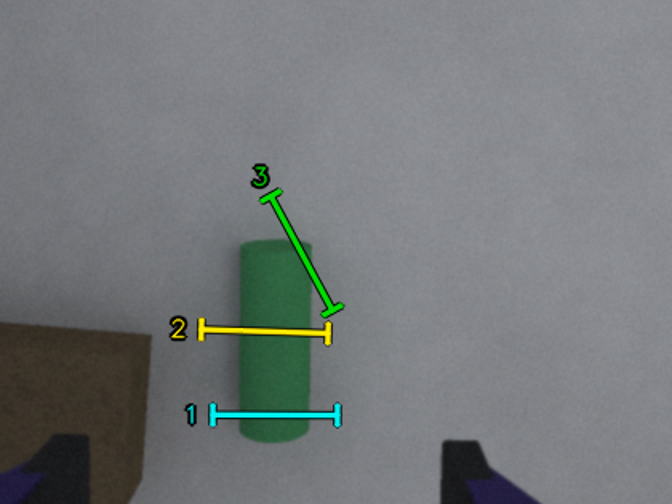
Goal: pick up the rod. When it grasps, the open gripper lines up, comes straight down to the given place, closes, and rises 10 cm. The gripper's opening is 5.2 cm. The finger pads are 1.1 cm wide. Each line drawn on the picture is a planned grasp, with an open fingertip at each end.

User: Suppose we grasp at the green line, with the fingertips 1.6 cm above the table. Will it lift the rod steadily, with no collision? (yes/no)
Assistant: no
